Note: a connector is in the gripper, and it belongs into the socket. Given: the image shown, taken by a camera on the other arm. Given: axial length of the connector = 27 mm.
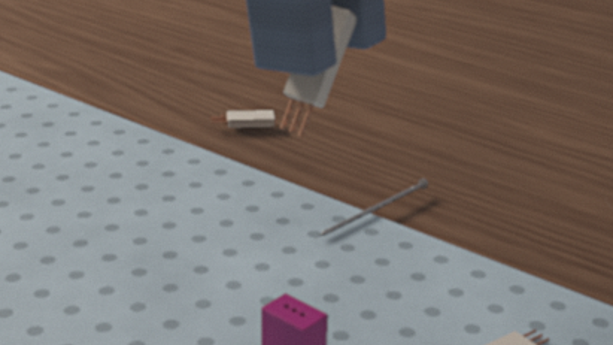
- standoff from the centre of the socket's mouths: 47.3 mm

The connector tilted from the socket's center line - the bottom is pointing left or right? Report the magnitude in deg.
left, 20°
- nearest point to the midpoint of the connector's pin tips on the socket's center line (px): (299, 128)

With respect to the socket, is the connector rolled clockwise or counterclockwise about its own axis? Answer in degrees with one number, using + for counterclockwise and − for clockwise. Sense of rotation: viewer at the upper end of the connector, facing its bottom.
2
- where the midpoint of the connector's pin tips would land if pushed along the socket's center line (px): (287, 315)

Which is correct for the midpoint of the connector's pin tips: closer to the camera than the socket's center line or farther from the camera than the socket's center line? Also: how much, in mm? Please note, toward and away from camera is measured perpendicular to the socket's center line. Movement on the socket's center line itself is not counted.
closer, 2.1 mm

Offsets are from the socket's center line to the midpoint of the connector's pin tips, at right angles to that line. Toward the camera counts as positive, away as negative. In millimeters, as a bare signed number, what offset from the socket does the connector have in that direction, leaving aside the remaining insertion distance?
2.1

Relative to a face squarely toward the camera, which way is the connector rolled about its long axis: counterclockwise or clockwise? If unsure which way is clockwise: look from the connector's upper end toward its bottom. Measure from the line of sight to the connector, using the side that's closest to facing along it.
clockwise
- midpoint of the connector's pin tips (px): (291, 132)

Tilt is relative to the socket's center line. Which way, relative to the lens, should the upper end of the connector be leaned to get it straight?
Toward the lens

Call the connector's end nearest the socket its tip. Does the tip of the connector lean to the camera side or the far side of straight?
It leans to the camera side, by 27°.

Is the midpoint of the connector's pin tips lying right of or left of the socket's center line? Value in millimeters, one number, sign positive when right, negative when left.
-1.7

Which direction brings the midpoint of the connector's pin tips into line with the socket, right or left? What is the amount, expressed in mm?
right, 1.7 mm
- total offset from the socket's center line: 2.7 mm
